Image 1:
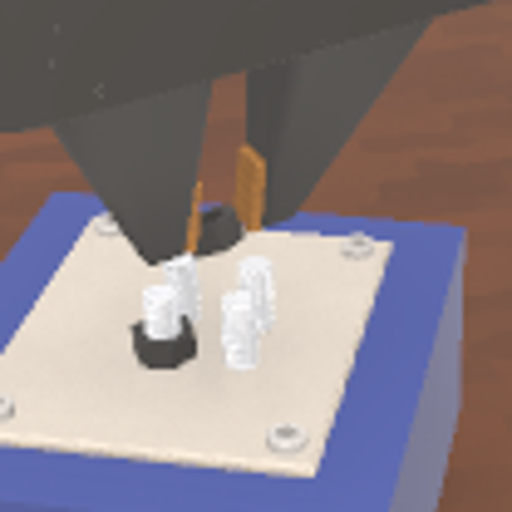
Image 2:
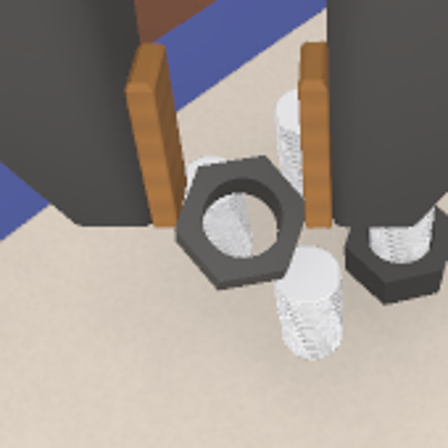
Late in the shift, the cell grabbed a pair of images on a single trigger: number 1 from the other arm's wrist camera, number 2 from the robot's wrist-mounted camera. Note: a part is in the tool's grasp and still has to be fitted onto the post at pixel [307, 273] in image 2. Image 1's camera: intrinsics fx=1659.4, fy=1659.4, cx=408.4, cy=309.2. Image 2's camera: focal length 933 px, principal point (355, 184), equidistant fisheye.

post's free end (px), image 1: (179, 257)
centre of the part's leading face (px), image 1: (217, 245)
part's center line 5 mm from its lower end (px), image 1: (206, 219)
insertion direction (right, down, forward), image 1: [-0.01, 0.85, 0.53]
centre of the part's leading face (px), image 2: (239, 230)
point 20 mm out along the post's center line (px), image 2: (294, 132)
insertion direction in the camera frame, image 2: [0.00, 0.55, 0.83]
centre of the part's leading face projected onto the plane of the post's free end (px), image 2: (241, 242)
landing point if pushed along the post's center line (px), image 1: (217, 254)
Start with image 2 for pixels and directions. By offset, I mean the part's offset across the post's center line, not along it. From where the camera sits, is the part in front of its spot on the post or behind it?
behind
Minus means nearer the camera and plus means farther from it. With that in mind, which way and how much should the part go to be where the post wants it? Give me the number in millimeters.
-4.1 mm
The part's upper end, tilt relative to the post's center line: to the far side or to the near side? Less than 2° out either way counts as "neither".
near side
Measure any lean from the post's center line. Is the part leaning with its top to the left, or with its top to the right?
Top to the right
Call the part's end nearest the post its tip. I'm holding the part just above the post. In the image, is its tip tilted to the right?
No
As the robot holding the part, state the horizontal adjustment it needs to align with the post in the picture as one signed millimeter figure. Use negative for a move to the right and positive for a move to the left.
-5.1 mm
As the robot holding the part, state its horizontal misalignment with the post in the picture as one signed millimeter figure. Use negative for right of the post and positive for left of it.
+5.1 mm
